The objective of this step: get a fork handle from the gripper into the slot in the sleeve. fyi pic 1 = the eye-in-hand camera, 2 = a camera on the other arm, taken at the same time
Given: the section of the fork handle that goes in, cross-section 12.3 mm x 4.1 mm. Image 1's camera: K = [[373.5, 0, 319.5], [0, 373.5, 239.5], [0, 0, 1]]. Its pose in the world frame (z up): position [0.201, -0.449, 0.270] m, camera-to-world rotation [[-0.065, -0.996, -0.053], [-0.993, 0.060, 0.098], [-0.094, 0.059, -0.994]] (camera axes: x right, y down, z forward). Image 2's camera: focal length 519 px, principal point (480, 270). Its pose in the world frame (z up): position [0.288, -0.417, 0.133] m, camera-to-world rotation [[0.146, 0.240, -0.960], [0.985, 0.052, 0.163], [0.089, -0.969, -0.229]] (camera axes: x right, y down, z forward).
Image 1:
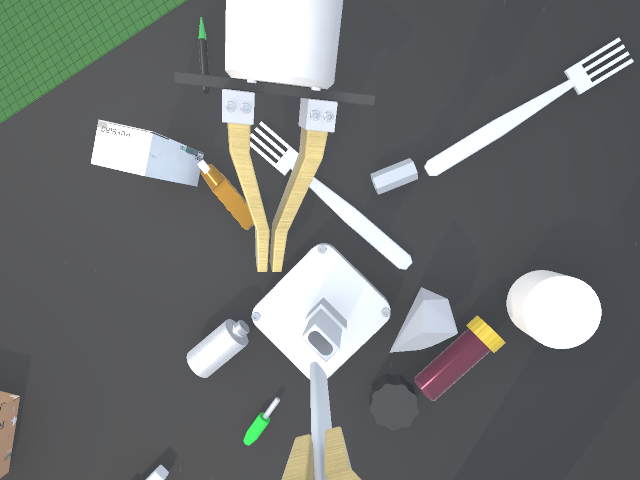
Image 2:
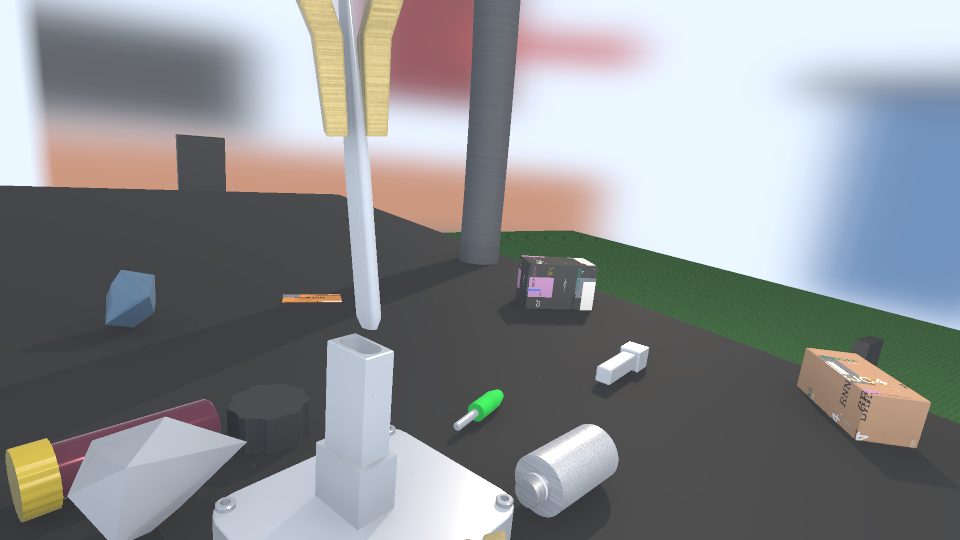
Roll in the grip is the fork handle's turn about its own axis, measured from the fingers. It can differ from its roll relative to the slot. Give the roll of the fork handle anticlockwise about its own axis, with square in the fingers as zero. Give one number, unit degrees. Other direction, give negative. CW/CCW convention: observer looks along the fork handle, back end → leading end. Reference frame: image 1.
23

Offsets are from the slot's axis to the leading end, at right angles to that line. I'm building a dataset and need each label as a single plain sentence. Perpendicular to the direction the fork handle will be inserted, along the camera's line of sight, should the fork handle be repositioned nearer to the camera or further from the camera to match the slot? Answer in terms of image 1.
It should be repositioned nearer to the camera.

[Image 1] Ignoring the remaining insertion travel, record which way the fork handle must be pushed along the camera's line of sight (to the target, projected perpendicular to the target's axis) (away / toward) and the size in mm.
Toward, 12.9 mm

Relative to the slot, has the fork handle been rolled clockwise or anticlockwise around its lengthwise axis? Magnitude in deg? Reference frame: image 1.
9° clockwise

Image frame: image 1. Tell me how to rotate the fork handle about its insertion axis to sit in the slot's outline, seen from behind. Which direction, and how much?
Counterclockwise, 9 degrees

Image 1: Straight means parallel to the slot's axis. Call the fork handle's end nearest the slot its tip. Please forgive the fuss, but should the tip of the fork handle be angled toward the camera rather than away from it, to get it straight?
No

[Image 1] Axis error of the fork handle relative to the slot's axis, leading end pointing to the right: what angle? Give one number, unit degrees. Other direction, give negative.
-9

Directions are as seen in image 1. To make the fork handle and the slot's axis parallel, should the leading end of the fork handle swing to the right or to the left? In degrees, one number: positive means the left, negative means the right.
-9

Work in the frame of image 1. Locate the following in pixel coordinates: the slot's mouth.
(320, 343)

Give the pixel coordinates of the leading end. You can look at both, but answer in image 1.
(318, 367)

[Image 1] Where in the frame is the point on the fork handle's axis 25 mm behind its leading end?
(319, 394)

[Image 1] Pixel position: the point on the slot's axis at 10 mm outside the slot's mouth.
(318, 349)

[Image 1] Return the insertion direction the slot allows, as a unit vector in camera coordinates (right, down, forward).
[0.09, -0.06, 0.99]

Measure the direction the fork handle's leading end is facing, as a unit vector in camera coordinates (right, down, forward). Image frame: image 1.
[-0.04, -0.19, 0.98]

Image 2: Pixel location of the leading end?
(369, 328)

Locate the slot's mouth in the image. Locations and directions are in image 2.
(360, 345)

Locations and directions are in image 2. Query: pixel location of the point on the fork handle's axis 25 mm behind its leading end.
(363, 253)

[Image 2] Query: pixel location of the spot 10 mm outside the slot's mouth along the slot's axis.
(361, 314)

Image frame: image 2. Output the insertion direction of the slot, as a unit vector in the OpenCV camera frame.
[-0.09, 0.97, 0.23]

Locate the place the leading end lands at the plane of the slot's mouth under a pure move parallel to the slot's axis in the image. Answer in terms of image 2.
(369, 330)

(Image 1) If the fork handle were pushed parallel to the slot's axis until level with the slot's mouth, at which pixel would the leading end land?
(318, 366)
